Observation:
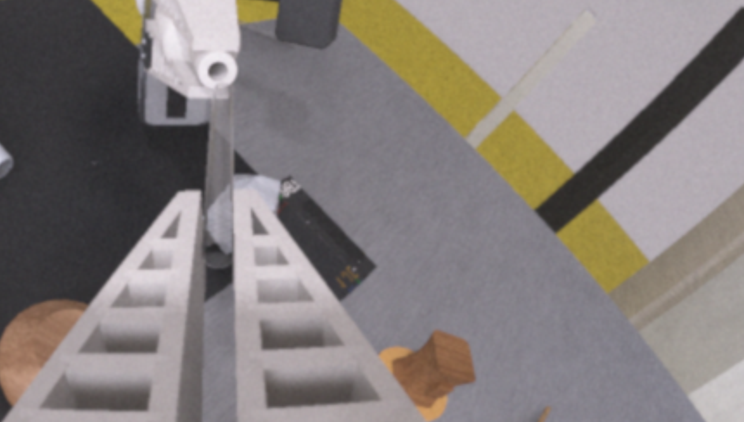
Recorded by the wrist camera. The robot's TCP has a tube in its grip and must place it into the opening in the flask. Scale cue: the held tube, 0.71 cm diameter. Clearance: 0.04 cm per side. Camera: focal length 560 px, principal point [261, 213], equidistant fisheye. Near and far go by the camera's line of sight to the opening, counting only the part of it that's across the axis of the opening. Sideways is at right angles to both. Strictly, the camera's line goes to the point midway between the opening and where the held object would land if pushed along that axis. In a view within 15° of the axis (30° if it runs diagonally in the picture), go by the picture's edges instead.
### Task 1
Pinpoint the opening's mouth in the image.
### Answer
[217, 71]

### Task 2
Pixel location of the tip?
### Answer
[222, 91]

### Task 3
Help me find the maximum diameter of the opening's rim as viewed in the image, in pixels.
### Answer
21 px

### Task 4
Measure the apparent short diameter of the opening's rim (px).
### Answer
19 px

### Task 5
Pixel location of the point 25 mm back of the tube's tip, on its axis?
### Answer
[221, 117]

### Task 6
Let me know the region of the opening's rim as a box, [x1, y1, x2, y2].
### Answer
[207, 61, 228, 81]

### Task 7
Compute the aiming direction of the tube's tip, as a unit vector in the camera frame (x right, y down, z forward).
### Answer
[-0.05, -0.53, 0.84]

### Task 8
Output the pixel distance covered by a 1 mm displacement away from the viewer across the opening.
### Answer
2.5

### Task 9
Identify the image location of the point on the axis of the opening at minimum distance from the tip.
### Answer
[222, 79]

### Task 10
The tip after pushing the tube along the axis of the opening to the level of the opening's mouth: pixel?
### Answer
[218, 83]

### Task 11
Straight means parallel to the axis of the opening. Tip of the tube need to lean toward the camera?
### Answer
Yes

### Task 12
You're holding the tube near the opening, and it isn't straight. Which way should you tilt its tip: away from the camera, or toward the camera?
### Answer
toward

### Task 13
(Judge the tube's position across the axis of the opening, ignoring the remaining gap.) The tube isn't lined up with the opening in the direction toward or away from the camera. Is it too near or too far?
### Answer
Too far

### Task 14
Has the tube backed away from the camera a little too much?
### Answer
Yes
